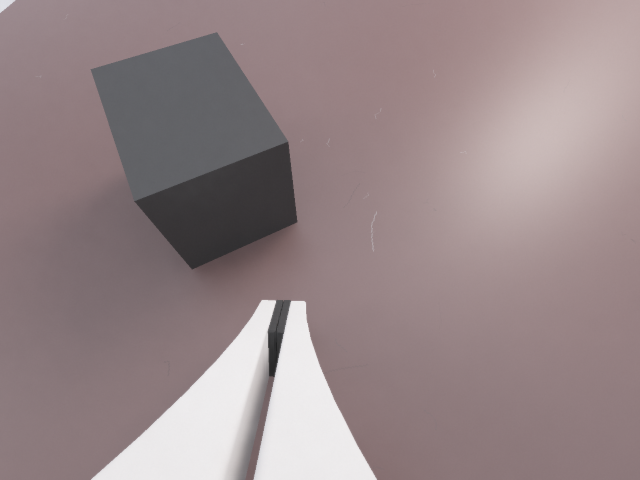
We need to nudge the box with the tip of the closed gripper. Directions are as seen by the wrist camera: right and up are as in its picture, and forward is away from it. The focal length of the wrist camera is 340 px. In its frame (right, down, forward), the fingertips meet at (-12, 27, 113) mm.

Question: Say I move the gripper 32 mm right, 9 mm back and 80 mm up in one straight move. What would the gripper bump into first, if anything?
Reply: Nothing
